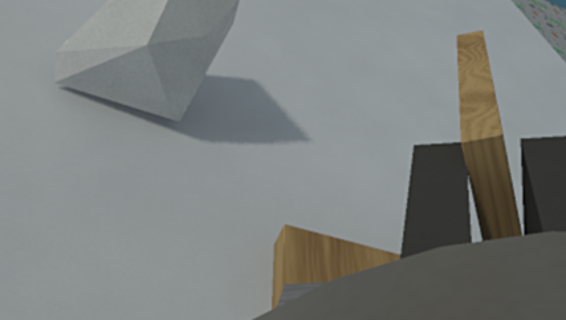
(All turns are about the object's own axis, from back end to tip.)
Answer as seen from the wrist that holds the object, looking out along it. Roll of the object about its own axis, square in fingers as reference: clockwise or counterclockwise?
Counterclockwise

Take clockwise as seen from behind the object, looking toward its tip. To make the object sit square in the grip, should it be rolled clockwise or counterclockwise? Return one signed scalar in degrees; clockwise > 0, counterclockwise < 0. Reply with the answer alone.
+8

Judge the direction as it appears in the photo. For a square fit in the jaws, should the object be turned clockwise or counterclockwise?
Clockwise
